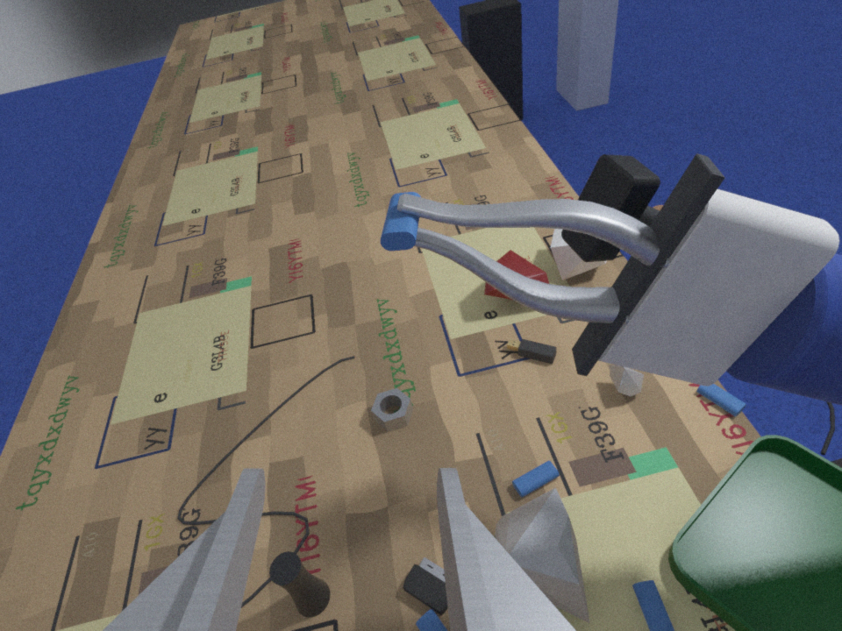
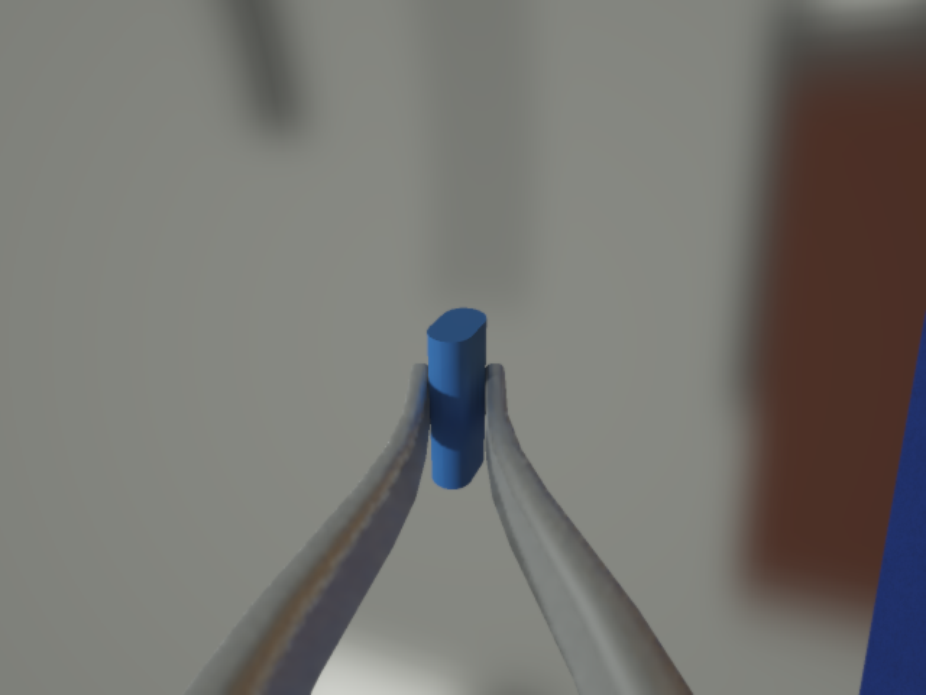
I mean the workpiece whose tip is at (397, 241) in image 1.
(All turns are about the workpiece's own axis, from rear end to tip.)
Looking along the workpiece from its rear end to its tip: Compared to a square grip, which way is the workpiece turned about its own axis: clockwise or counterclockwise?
clockwise

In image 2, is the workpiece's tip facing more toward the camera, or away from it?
away

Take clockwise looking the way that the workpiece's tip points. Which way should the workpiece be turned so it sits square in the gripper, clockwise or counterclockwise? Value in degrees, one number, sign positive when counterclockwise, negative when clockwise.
23

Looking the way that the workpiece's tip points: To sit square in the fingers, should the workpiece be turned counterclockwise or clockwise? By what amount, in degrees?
counterclockwise, 23°

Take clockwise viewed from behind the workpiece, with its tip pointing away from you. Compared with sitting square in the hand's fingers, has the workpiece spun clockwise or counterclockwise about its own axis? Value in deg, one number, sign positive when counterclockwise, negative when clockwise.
-23

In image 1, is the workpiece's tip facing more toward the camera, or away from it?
toward
